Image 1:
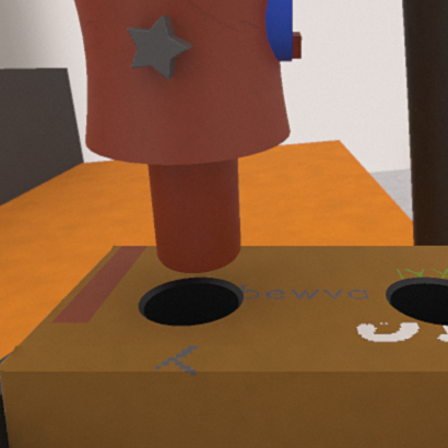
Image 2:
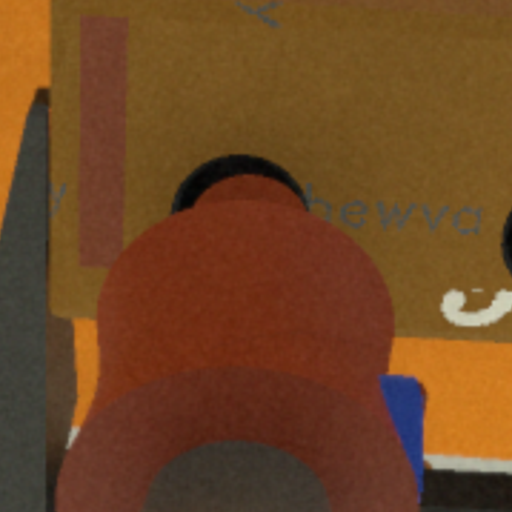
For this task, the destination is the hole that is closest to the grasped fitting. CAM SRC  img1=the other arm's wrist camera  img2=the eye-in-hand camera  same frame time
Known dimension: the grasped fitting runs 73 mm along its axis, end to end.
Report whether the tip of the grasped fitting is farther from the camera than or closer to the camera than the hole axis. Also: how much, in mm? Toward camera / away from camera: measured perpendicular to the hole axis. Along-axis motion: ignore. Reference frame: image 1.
farther, 2.3 mm

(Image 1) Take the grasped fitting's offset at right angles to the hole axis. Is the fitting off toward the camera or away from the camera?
away from the camera

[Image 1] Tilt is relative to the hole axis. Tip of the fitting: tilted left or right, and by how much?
Right by 2°

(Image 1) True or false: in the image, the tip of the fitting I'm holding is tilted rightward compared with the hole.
True

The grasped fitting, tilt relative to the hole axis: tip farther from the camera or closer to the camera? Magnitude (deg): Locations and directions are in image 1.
farther, 8°

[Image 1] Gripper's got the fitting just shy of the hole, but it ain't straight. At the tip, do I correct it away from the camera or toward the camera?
Toward

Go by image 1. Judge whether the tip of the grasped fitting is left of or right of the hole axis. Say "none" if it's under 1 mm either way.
right
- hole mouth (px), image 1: (192, 299)
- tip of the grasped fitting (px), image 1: (199, 251)
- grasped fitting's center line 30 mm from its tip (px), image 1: (187, 79)
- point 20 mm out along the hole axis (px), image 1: (187, 186)
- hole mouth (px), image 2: (239, 220)
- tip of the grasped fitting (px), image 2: (249, 224)
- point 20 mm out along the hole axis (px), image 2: (236, 288)
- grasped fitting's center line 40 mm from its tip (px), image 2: (240, 445)
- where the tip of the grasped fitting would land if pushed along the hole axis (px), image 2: (250, 201)
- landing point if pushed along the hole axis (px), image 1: (201, 292)
